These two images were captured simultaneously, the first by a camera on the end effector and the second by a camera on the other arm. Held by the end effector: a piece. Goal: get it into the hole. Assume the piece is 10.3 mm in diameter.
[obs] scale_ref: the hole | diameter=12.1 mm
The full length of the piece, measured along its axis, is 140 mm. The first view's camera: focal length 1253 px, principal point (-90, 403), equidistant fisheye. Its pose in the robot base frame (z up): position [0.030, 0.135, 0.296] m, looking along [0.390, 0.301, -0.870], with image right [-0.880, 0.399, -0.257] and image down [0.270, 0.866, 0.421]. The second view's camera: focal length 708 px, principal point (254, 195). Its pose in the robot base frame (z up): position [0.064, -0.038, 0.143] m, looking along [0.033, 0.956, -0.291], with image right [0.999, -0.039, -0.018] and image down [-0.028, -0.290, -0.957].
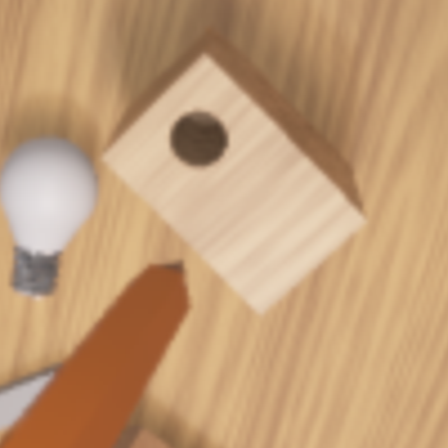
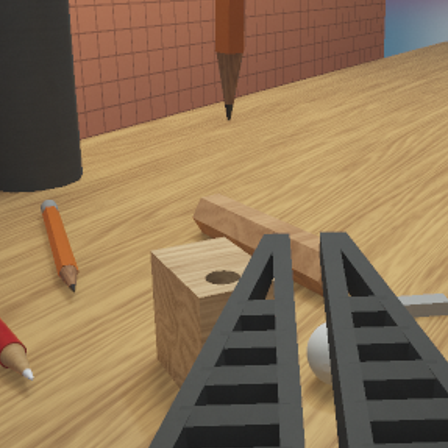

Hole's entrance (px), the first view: (198, 139)
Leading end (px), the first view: (181, 263)
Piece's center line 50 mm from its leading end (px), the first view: (125, 344)
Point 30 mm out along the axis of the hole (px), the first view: (191, 176)
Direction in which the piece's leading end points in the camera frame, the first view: [0.34, -0.31, 0.89]
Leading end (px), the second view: (228, 120)
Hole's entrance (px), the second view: (222, 277)
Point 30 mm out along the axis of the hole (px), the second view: (219, 193)
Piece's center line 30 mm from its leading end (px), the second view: (230, 29)
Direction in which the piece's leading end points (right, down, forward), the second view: [-0.03, 0.91, 0.41]
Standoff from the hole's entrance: 53 mm
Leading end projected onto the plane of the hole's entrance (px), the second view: (233, 267)
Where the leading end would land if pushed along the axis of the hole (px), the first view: (195, 181)
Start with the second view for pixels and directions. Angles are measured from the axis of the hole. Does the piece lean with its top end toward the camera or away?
toward
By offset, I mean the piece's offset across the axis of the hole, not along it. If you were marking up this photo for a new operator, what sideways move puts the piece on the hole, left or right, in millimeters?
Left, 4 mm
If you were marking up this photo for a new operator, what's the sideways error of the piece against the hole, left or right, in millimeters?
Right, 4 mm
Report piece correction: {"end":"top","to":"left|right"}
{"end":"top","to":"left"}
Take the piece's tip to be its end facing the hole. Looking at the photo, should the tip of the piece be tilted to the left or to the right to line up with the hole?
To the right.
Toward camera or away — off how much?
8 mm away from the camera.
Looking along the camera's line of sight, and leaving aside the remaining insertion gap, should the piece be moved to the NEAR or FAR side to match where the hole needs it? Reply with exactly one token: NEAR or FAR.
NEAR
